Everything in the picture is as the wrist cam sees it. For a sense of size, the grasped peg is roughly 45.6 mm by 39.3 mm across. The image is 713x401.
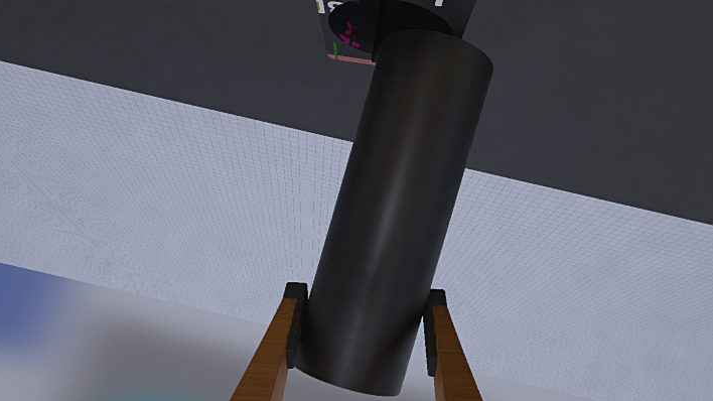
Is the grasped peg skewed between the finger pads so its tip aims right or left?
Right

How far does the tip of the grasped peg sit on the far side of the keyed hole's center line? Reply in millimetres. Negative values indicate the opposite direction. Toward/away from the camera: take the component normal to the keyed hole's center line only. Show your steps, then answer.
Tip at (436, 59), keyed hole at (390, 31)
Gap along the axis ≈ 2.5 mm
Pushed straight in, it lands at (437, 52)
Its miss has a component of 13.7 px away from the camera
Scale that way ≈ 1.33 px/mm
Offset = 13.7 / 1.33 = 10.3 mm
Answer: 10.3

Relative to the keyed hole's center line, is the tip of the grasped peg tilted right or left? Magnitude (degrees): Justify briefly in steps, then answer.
Tip at (436, 59)
50 mm back along its center line: (396, 199)
If it were straight, that would be at (413, 203)
The difference has a component of 17.2 px left
At about 2.91 px/mm, that's 17.2 / 2.91 = 5.9 mm
Its rear end leans asin(5.9 / 50) = 7° that way, so its tip points right
Answer: Right, 7°

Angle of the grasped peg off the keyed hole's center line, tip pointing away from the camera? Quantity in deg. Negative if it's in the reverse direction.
0

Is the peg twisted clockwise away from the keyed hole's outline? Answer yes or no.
No
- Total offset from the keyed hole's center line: 19.7 mm
